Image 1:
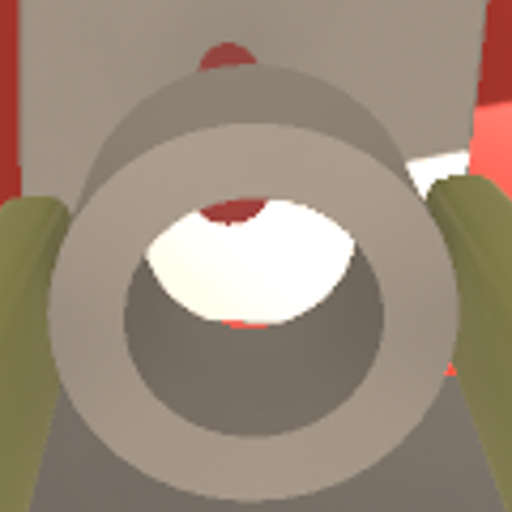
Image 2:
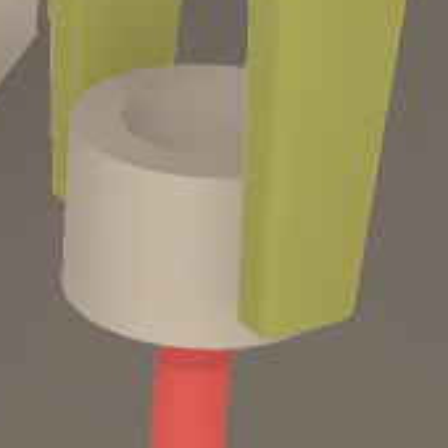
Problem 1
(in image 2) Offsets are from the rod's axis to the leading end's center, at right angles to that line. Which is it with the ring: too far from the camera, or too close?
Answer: Too close to the camera, 2 mm.
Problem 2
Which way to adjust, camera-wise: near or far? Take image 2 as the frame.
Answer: Far.
